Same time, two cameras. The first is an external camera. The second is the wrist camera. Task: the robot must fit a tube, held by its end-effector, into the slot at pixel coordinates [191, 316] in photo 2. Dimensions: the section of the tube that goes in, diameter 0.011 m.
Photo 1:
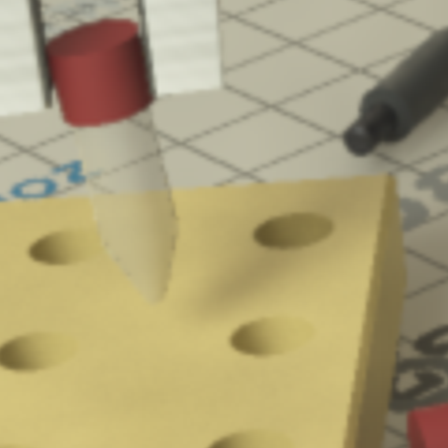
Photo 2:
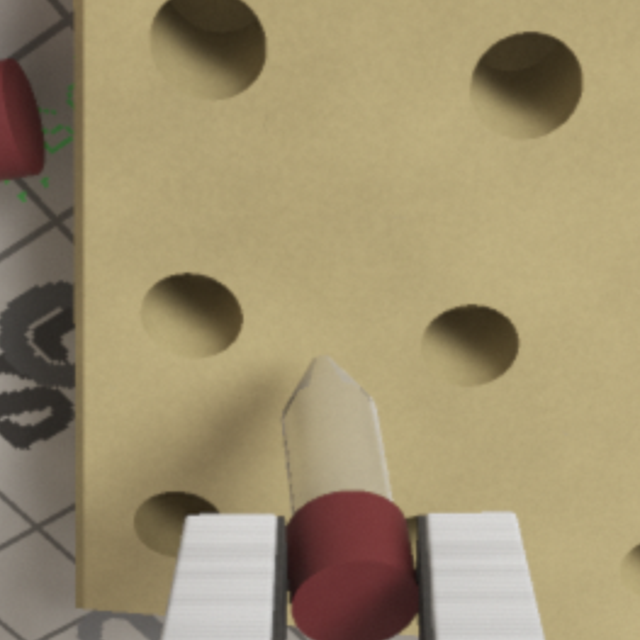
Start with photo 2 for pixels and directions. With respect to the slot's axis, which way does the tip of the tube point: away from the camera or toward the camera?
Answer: toward

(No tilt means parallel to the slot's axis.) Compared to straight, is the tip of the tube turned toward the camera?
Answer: Yes

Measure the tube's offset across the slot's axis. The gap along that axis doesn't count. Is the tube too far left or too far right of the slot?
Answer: right

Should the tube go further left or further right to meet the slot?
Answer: left

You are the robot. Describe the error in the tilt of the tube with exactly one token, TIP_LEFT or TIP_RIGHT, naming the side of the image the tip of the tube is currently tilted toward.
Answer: TIP_LEFT

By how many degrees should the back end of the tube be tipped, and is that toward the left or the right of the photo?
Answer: 5.8°, toward the left.
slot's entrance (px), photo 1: (272, 335)
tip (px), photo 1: (156, 299)
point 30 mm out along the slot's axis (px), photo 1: (247, 137)
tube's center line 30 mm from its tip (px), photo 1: (106, 99)
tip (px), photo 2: (321, 364)
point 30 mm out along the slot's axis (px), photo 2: (171, 477)
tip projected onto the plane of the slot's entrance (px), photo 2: (322, 331)
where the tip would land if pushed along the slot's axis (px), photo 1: (162, 342)
